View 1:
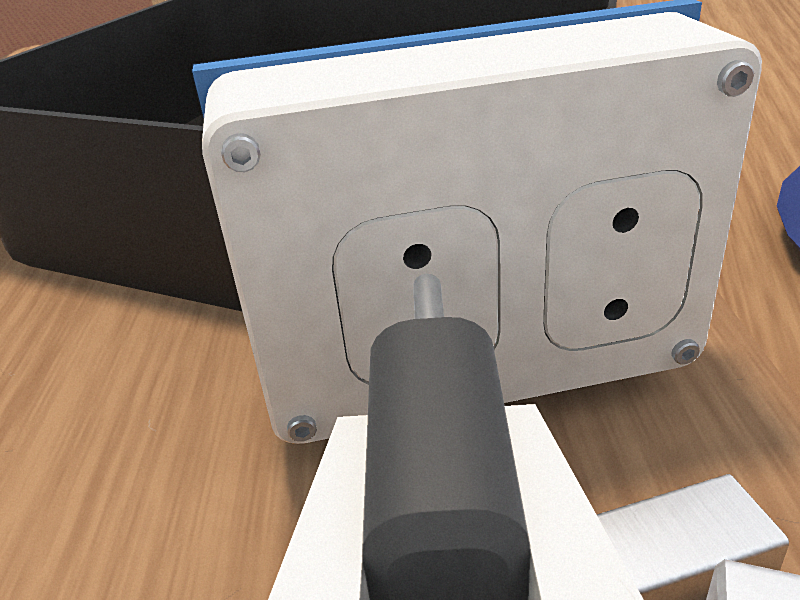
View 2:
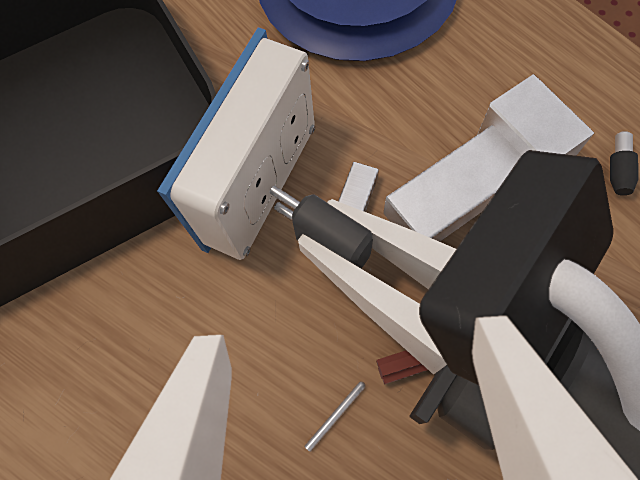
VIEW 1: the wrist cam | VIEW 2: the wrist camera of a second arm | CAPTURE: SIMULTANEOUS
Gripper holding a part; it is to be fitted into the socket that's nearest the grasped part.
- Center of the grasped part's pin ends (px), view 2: (274, 197)
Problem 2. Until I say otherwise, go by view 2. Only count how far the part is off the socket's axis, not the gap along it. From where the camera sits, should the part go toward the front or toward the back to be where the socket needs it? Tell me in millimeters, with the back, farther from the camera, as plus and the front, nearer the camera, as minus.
-1.0 mm
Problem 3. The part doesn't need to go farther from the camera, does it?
No, it doesn't.
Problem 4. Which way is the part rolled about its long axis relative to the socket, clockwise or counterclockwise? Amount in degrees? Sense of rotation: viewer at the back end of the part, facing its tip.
Clockwise, 0.1°
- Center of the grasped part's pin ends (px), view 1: (430, 330)
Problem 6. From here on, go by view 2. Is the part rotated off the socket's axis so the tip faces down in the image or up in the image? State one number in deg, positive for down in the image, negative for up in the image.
-10.3
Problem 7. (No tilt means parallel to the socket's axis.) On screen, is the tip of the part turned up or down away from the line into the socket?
up
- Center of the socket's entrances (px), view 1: (421, 303)
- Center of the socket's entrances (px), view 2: (261, 191)
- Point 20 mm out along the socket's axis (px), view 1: (449, 375)
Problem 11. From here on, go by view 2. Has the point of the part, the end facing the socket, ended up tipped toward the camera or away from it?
Away from it
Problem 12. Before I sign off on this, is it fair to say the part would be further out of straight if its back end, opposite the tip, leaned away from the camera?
No
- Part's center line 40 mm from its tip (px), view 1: (444, 531)
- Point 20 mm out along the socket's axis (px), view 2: (298, 206)
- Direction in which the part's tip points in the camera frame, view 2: [-0.81, -0.54, 0.23]
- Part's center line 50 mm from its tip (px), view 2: (360, 254)
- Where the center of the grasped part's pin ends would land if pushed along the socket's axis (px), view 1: (421, 308)
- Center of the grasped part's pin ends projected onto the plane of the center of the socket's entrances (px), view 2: (261, 192)
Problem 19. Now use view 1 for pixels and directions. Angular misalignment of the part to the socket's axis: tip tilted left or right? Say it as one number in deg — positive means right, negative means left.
+10.5
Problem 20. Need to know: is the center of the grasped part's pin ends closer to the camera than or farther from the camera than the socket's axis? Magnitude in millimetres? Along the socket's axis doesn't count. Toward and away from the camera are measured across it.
Farther, 1.0 mm
